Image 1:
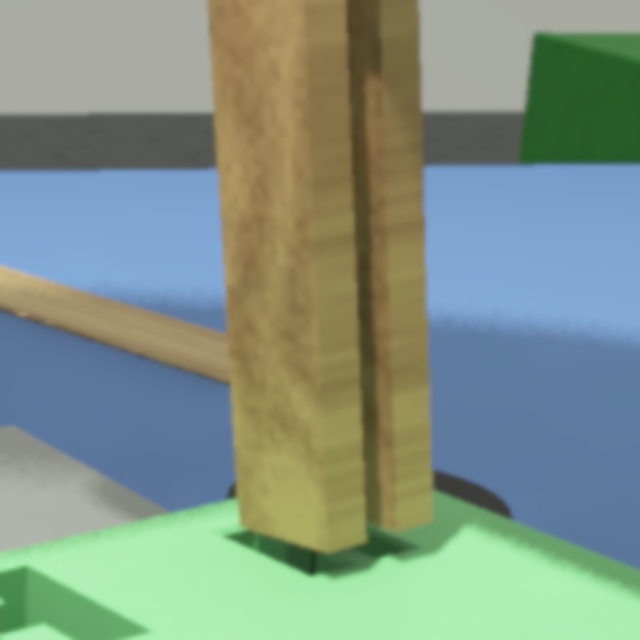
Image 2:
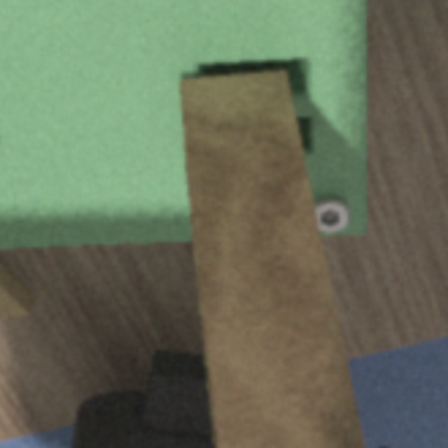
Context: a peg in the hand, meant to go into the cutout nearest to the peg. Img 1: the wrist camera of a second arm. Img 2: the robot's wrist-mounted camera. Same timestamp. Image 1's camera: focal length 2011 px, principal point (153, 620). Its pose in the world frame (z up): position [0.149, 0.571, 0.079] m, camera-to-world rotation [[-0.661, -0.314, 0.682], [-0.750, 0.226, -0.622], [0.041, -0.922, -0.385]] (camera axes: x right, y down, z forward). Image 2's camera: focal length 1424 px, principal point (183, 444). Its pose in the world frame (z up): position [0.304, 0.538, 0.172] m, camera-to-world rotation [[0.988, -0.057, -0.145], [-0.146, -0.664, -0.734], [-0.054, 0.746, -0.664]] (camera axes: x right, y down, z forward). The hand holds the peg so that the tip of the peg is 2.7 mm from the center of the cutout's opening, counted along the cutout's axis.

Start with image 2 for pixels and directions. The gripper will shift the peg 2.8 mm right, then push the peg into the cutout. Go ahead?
No. Swing the peg's tail end 6° left and 3° away from the camera, pivoting on its tip. Then make that move, and slide it straight in.
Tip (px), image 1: (335, 523)
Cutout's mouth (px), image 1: (315, 539)
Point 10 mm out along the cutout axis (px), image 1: (322, 450)
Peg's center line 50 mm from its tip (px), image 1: (313, 34)
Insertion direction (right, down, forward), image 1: [-0.04, 0.92, 0.38]
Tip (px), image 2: (234, 121)
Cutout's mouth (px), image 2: (255, 109)
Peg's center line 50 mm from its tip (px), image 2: (271, 360)
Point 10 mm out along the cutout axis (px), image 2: (253, 153)
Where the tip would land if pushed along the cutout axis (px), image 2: (234, 110)
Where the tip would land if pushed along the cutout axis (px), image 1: (333, 547)
